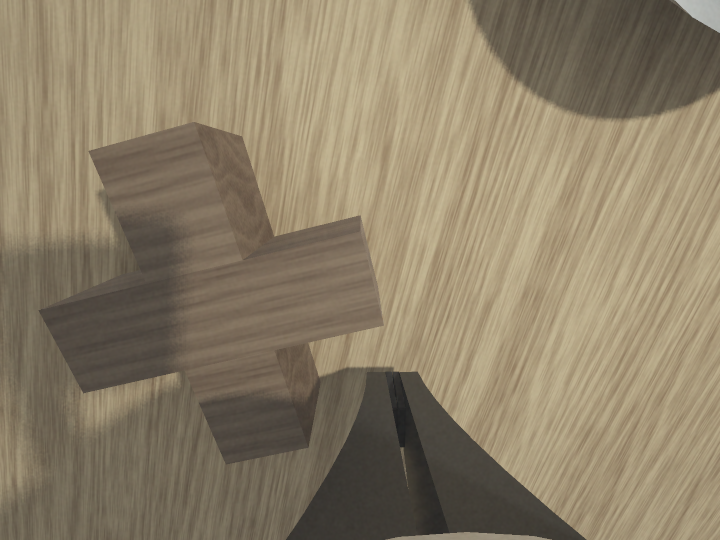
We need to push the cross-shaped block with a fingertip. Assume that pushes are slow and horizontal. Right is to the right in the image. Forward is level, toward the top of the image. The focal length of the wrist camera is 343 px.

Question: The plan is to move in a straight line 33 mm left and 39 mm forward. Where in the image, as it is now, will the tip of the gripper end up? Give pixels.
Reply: [288, 281]

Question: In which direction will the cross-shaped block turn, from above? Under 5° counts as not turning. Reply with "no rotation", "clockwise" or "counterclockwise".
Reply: counterclockwise
